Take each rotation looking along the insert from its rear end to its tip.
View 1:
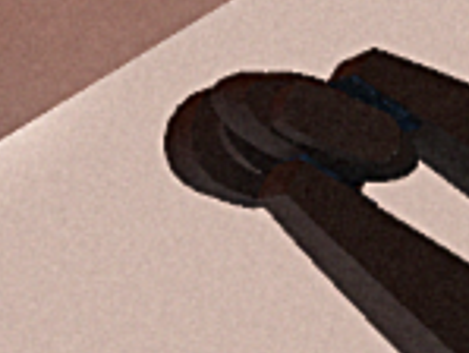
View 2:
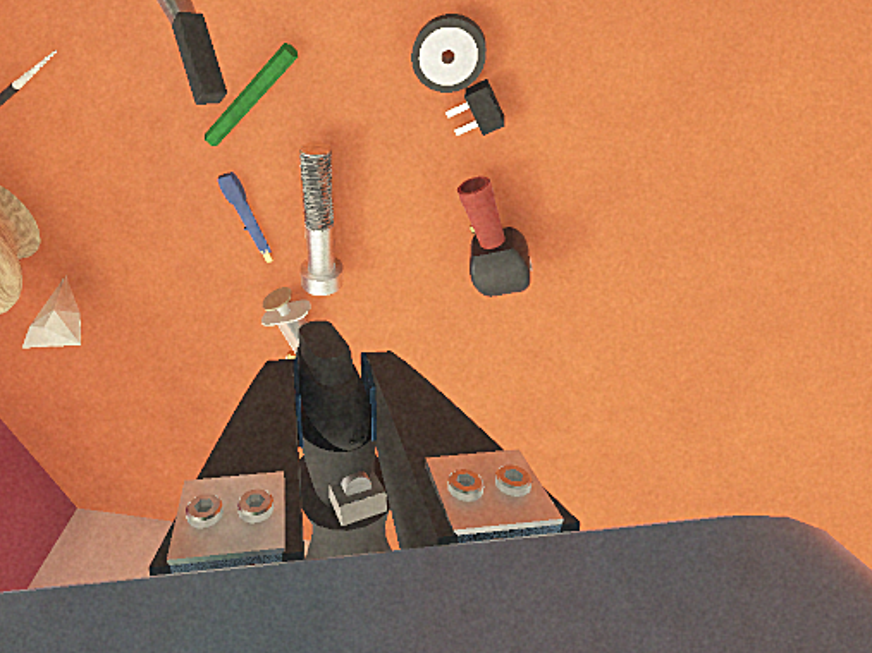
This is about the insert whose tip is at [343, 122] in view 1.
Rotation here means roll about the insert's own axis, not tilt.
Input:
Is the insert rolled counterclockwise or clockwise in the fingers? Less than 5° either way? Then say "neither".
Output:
clockwise
